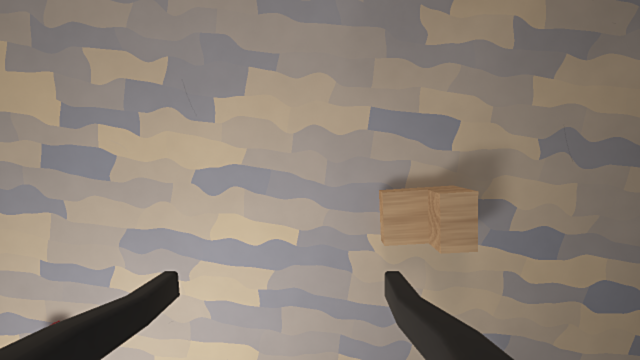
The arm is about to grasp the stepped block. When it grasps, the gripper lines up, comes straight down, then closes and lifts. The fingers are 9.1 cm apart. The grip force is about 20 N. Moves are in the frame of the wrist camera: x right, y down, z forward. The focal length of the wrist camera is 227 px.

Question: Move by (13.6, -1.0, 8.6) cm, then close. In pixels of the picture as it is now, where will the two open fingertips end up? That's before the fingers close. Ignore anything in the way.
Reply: (408, 223) and (521, 222)

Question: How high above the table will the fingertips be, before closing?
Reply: 4.7 cm

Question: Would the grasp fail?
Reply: Yes
